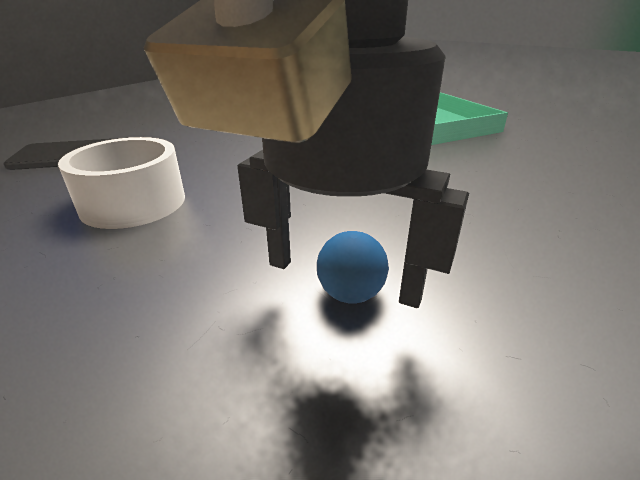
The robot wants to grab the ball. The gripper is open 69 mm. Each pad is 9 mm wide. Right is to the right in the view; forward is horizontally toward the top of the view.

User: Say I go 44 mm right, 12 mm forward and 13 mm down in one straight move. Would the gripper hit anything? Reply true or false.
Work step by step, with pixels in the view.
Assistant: Path of the gripper's tip: (340, 282) to (411, 286)
Height above the table: 25 mm to 12 mm
After 18 mm, a finger hits the ball at (317, 262).
Answer: true
